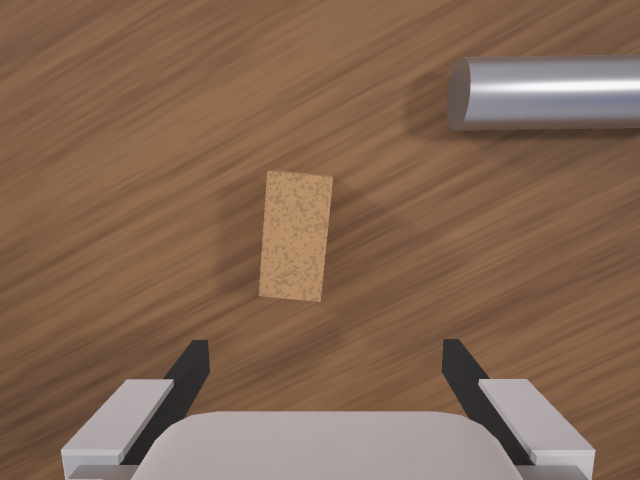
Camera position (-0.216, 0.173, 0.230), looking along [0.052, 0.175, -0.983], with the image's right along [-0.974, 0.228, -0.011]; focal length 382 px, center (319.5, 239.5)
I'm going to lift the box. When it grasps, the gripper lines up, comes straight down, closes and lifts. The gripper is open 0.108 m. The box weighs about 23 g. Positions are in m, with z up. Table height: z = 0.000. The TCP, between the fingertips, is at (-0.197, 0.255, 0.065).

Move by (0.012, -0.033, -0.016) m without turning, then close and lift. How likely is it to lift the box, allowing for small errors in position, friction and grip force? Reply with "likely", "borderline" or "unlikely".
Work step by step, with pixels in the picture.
Open fingertips: (177, 284) and (395, 283)
Their height above the table: 0.048 m
Way in: clear.
Between the pads: nothing. They close 0.002 m short of it.
Answer: unlikely

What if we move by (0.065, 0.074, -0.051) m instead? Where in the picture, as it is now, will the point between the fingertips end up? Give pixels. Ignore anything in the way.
(252, 442)

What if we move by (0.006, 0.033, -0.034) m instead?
(327, 380)

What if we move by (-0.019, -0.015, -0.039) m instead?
(352, 289)

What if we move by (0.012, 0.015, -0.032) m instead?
(310, 356)
